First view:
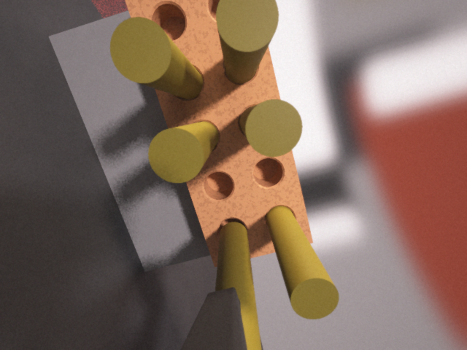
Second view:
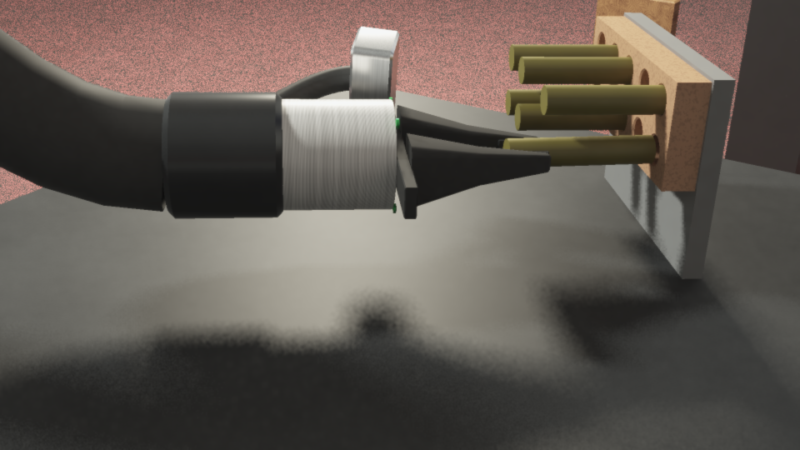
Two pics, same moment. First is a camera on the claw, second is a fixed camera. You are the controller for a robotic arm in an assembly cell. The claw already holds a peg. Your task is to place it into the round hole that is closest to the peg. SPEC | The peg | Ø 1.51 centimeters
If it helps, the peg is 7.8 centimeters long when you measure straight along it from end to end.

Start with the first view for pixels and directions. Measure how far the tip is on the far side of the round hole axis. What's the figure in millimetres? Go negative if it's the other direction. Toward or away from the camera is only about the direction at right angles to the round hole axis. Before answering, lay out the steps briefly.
The first view: tip at [233, 234], round hole at [232, 231]
The second view: tip at [650, 149], round hole at [653, 149]
Let g be the gap along the axis, d the offset away from the first view's camera, and s the offset to the right in the first view
s ≈ 0.8 mm
In the first view it looks 1.3 mm out along the axis: 0.44 g + 0.9 d - 0.01 s = 1.3
In the second view it looks 1.7 mm out along the axis: 0.94 g - 0.27 d - 0.2 s = 1.7
Solving: g = 2.1 mm, d = 0.4 mm
Final answer: 0.4
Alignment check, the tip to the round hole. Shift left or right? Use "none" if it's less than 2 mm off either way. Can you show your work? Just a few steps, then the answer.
Tip at [233, 234], round hole at [232, 231]
Gap along the axis ≈ 2.1 mm
Pushed straight in, it lands at [233, 232]
Its miss has a component of 1.4 px right
Scale that way ≈ 1.79 px/mm
Offset = 1.4 / 1.79 = 0.8 mm
Final answer: none
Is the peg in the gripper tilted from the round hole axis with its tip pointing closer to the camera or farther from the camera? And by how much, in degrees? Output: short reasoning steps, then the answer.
Tip at [233, 234]
30 mm back along its center line: [234, 269]
If it were straight, that would be at [233, 266]
The difference has a component of 3.2 px farther from the camera
At about 2.04 px/mm, that's 3.2 / 2.04 = 1.6 mm
Its back end leans asin(1.6 / 30) = 3° that way, so its tip points closer to the camera
Final answer: 3° closer
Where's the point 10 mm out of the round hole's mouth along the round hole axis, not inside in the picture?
[232, 240]
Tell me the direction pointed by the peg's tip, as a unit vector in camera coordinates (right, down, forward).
[-0.01, -0.28, 0.96]
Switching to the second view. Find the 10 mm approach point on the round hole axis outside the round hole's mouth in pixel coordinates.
[635, 150]
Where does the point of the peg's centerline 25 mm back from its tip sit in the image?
[604, 150]
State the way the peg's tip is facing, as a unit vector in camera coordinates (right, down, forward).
[0.99, -0.04, 0.16]
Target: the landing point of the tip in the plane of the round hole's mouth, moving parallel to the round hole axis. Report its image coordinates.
[654, 149]
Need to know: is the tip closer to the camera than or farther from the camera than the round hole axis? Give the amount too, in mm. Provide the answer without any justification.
0.8 mm closer
